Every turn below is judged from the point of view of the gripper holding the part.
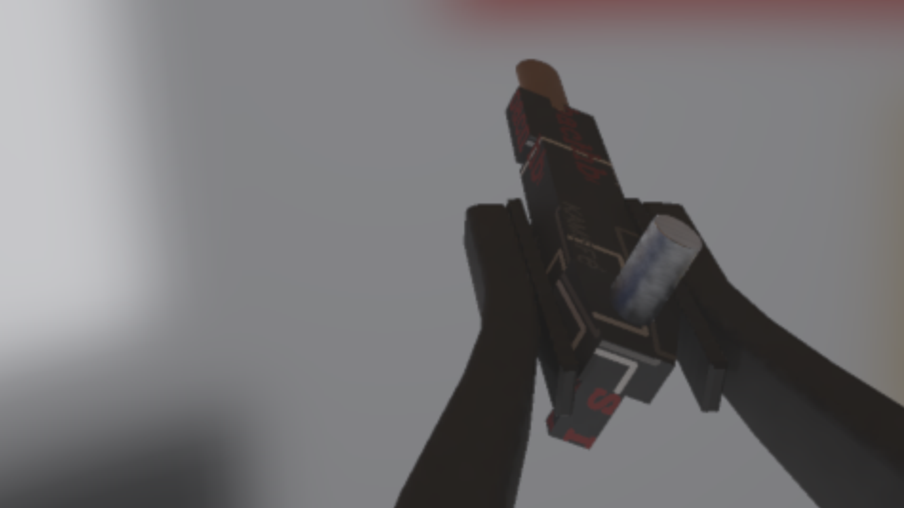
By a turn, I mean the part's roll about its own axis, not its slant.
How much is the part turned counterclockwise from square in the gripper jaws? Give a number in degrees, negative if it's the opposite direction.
-21.4
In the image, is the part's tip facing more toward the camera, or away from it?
Away
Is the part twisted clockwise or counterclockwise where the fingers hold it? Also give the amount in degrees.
Clockwise, 21.4°
